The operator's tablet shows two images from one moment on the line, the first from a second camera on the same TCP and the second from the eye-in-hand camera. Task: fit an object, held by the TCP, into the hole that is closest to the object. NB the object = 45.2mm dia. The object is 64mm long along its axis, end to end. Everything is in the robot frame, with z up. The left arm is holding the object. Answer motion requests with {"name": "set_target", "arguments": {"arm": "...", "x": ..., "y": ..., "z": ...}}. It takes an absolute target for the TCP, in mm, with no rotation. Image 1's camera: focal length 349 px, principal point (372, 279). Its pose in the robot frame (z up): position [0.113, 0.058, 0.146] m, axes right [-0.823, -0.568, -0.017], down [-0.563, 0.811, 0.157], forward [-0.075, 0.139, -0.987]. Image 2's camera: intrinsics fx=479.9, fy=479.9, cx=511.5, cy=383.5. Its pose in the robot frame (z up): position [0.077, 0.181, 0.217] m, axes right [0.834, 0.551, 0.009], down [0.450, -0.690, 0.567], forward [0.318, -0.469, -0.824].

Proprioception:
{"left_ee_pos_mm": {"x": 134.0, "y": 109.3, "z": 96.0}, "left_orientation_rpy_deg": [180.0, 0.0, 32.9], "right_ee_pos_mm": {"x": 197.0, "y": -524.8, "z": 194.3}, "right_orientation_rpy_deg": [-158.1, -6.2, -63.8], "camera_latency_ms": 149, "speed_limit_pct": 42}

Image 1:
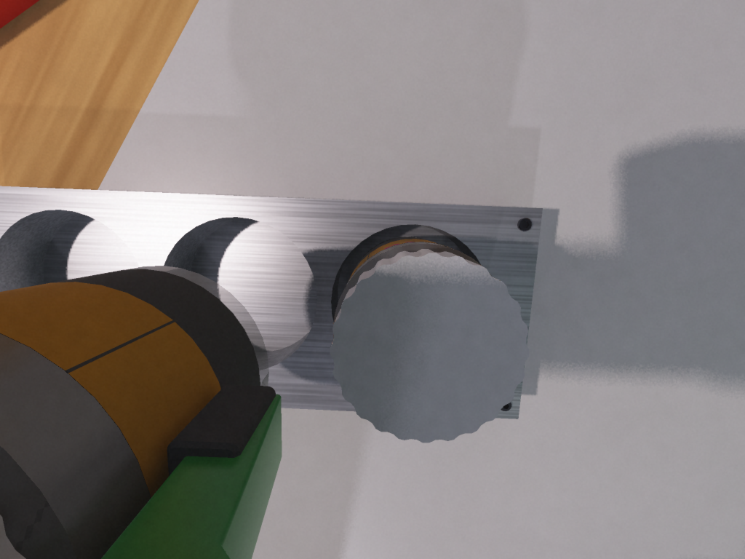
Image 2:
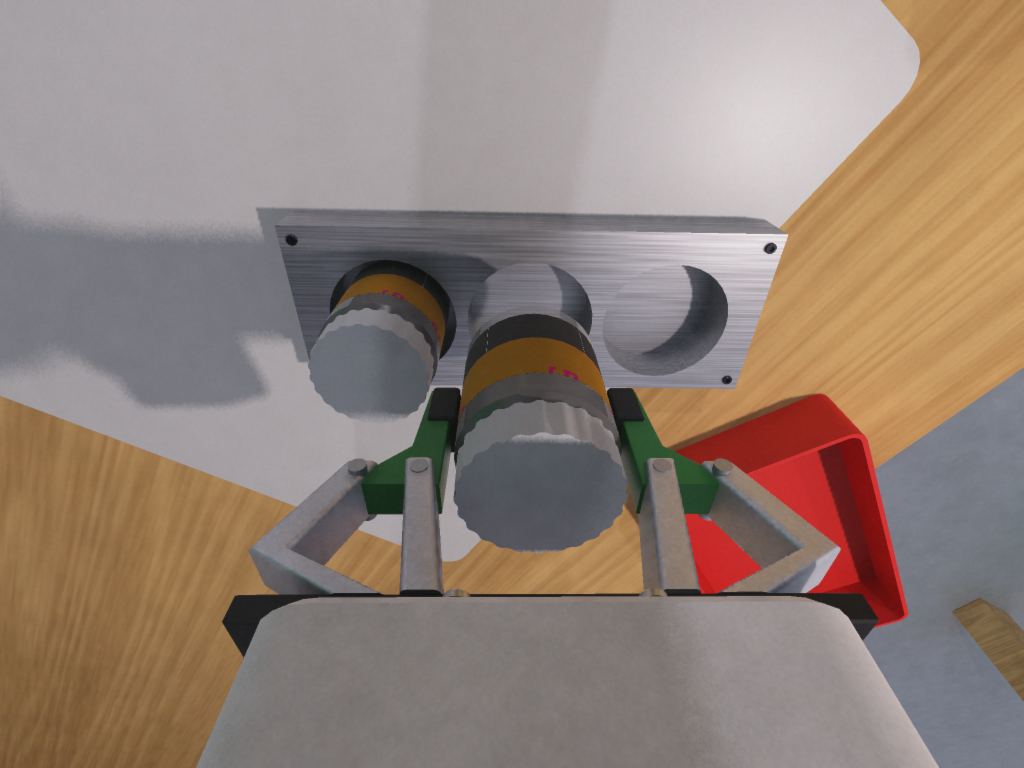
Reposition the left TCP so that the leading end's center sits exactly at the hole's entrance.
{"name": "set_target", "arguments": {"arm": "left", "x": 138.9, "y": 105.0, "z": 53.7}}

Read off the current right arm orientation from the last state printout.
[-158.1, -6.2, -63.8]

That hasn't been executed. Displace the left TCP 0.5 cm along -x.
{"name": "set_target", "arguments": {"arm": "left", "x": 129.0, "y": 109.3, "z": 96.0}}
